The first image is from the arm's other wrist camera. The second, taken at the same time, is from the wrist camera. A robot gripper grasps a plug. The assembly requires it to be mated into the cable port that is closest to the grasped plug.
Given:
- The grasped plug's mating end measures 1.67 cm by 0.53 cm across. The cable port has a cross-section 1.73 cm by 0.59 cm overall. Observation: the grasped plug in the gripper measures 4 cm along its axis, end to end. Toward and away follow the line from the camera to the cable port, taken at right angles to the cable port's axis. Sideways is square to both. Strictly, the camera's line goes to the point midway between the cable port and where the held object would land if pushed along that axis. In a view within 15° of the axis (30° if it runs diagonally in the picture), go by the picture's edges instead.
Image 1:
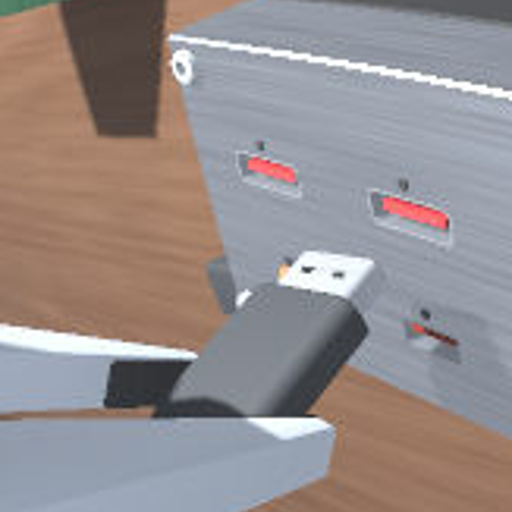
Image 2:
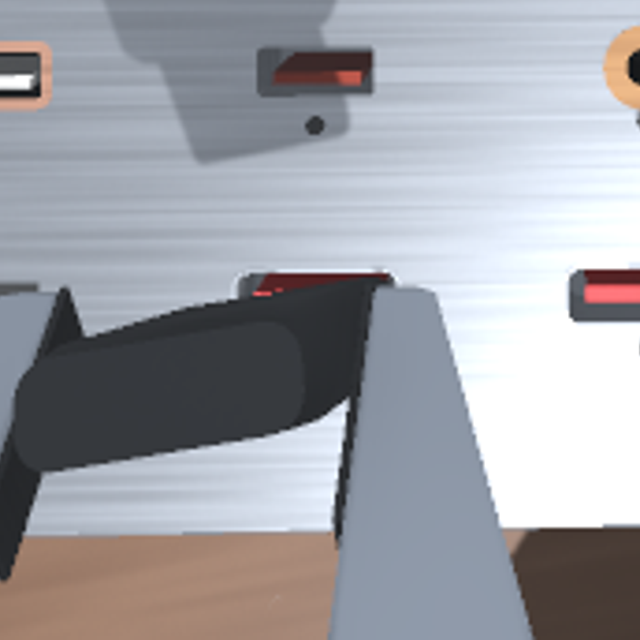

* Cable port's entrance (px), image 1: [409, 216]
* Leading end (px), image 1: [346, 266]
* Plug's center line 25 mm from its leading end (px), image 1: [245, 389]
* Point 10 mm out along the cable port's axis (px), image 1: [364, 245]
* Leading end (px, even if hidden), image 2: [305, 328]
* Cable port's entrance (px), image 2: [316, 300]
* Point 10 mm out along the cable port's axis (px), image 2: [297, 338]
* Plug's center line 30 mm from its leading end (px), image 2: [204, 374]
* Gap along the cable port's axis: 13 mm
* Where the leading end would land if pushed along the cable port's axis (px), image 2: [329, 278]
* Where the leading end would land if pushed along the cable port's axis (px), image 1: [405, 227]

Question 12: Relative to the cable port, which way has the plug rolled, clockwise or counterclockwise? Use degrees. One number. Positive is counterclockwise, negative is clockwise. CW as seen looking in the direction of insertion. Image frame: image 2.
9

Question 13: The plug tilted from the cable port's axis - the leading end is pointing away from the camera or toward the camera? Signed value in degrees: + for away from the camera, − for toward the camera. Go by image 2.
12

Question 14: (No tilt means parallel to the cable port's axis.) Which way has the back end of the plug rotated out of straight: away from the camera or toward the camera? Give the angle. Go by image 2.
Toward the camera, 12°

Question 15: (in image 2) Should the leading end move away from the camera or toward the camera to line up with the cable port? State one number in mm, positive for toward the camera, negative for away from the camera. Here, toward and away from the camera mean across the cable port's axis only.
-3

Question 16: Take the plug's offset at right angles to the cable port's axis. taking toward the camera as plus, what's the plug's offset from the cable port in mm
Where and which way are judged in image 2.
+3 mm

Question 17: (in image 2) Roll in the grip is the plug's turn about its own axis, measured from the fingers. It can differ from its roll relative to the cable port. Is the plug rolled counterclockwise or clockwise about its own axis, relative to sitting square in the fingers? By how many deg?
Counterclockwise, 8°

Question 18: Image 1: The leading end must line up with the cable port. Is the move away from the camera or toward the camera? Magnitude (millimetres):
Toward, 3 mm
